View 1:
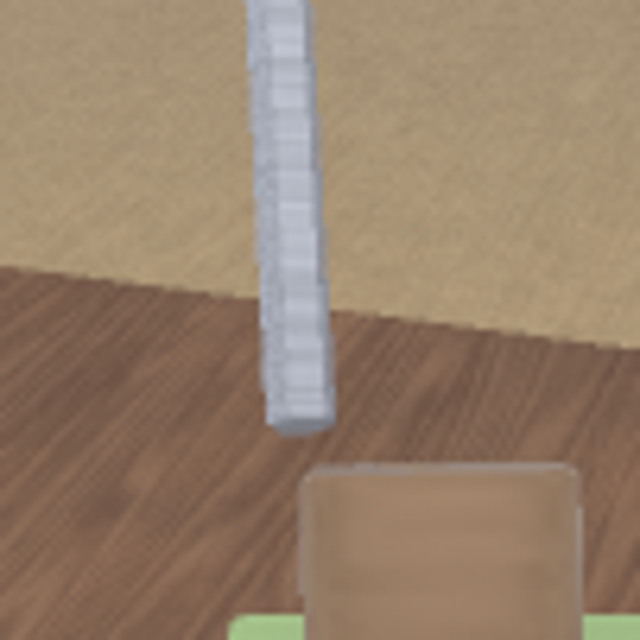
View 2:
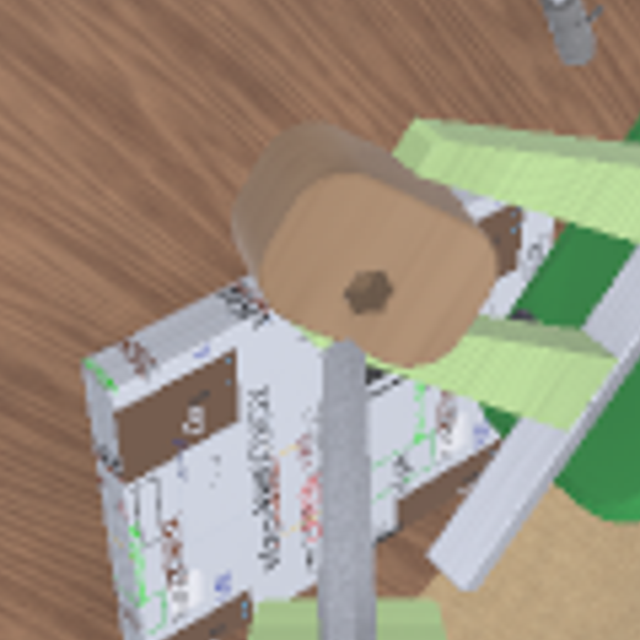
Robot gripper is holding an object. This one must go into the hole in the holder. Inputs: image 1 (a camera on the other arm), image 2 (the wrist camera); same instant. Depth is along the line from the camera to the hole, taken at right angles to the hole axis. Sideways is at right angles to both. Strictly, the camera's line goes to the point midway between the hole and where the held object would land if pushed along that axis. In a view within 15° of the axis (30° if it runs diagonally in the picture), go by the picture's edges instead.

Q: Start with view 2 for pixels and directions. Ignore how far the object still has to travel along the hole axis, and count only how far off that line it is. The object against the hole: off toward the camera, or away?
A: away

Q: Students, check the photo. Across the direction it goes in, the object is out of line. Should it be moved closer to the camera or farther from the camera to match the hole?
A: Closer

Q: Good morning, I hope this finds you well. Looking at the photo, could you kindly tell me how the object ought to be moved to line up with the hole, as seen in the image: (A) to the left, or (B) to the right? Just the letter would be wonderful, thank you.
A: B

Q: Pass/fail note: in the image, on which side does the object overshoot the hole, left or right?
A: Left

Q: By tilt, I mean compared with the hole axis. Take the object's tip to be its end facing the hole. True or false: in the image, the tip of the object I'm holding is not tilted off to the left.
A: True

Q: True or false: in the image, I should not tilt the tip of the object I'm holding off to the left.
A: False

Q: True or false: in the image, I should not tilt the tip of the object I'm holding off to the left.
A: False

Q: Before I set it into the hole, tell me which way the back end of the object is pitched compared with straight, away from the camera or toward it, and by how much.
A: Toward the camera by 11.6°

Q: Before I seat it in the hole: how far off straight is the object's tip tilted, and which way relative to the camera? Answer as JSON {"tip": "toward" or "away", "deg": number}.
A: {"tip": "away", "deg": 11.6}
